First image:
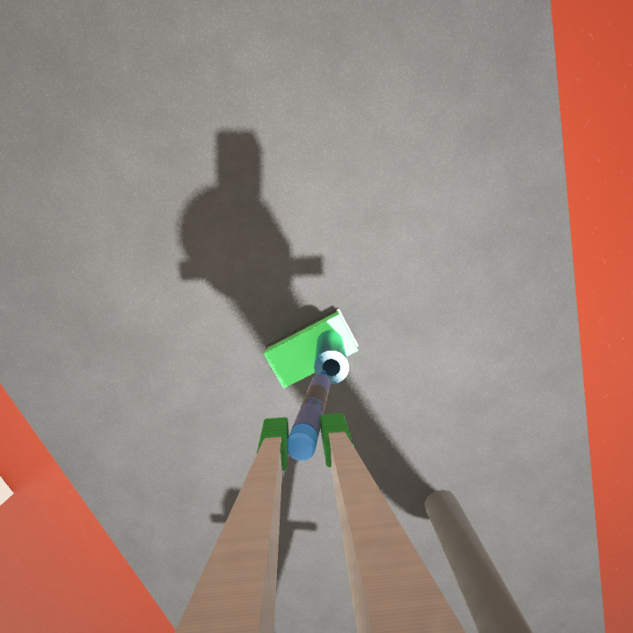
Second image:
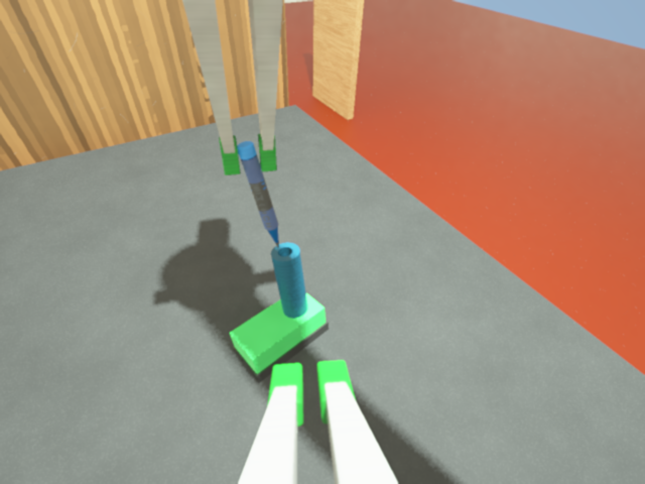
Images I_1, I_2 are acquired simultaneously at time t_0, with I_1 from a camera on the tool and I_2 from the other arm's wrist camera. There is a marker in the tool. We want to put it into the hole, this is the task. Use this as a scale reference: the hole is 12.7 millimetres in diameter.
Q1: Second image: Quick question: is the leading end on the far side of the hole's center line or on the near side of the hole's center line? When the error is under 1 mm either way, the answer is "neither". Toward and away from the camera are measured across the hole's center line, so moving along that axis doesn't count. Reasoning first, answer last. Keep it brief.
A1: The second image: leading end at (278, 246), hole at (285, 251)
The first image: leading end at (324, 370), hole at (331, 367)
Let g be the gap along the axis, d the offset away from the second image's camera, and s the offset to the right in the second image
s ≈ -4.7 mm
In the second image it looks 4.8 mm out along the axis: 0.78 g + 0.63 d + 0.01 s = 4.8
In the first image it looks 2.0 mm out along the axis: 0.32 g - 0.94 d + 0.08 s = 2.0
Solving: g = 6.5 mm, d = -0.3 mm
Answer: neither
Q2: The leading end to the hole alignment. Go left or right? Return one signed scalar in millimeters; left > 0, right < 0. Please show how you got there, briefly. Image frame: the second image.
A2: Leading end at (278, 246), hole at (285, 251)
Gap along the axis ≈ 6.5 mm
Pushed straight in, it lands at (279, 253)
Its miss has a component of 5.7 px left
Scale that way ≈ 1.22 px/mm
Offset = 5.7 / 1.22 = 4.7 mm
Answer: -4.7
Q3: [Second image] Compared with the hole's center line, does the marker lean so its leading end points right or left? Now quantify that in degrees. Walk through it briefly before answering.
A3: Leading end at (278, 246)
50 mm back along its center line: (261, 194)
If it were straight, that would be at (268, 193)
The difference has a component of 7.1 px left
At about 1.39 px/mm, that's 7.1 / 1.39 = 5.1 mm
Its back end leans asin(5.1 / 50) = 6° that way, so its leading end points right
Answer: right, 6 degrees
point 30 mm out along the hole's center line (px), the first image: (332, 383)
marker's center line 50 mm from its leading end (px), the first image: (314, 403)
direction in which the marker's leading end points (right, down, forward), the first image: [0.14, -0.14, 0.98]
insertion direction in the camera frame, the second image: [0.07, 0.78, 0.62]
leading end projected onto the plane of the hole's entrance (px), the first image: (324, 367)
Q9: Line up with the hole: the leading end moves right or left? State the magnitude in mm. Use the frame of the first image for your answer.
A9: right, 4.7 mm
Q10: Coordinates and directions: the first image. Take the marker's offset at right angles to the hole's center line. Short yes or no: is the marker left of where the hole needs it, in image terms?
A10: Yes
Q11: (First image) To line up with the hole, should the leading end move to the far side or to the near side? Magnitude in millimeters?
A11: near side, 0.1 mm
